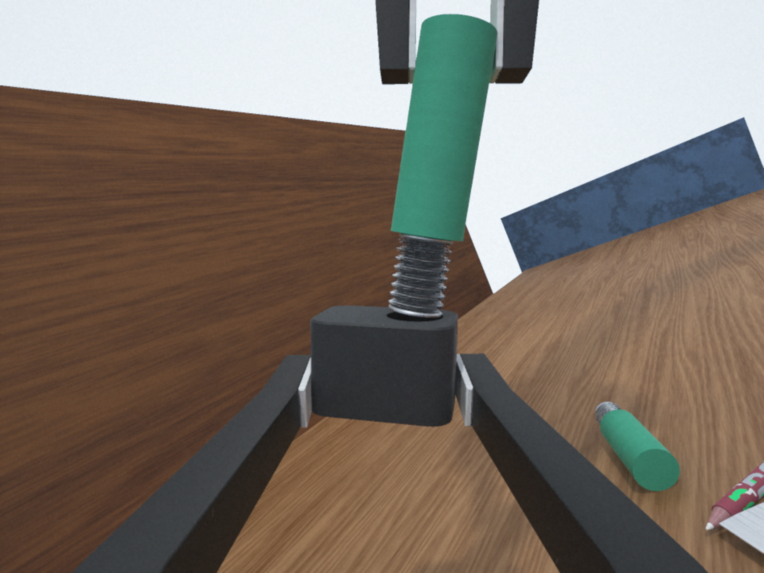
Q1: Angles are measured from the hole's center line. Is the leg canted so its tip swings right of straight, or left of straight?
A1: Left
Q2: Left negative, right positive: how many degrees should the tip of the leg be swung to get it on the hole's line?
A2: 7.6°
